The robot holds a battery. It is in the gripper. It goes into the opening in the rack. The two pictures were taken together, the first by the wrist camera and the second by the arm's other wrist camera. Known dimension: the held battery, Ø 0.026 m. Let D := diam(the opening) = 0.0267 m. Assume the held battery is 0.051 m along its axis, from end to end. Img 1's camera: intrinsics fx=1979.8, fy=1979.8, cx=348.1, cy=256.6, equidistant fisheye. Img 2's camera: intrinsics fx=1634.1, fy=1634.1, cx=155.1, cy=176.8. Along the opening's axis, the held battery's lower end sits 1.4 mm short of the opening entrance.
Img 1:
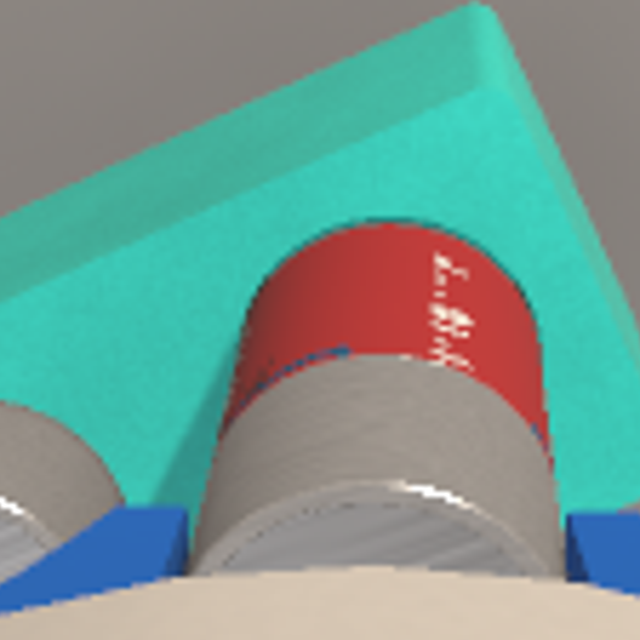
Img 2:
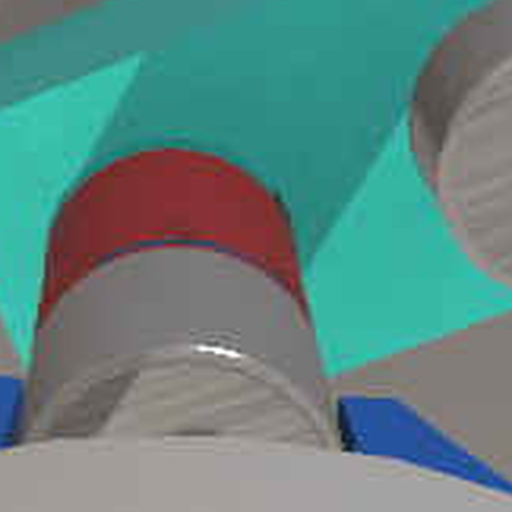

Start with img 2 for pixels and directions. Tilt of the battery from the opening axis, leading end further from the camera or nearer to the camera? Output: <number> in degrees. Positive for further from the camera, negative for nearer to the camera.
0.4
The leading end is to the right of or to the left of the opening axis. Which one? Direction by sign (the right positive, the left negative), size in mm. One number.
0.0
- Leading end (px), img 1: (389, 364)
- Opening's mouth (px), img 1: (389, 361)
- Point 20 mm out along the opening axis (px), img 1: (387, 458)
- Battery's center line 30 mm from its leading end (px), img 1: (380, 523)
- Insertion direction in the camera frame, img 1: [0.03, -0.33, 0.94]
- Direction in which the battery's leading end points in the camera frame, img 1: [0.04, -0.33, 0.94]
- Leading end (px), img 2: (170, 266)
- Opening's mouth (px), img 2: (170, 258)
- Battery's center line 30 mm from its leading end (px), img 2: (175, 390)
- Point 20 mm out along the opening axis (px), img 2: (171, 336)
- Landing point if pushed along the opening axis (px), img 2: (170, 261)
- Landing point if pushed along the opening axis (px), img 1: (390, 358)
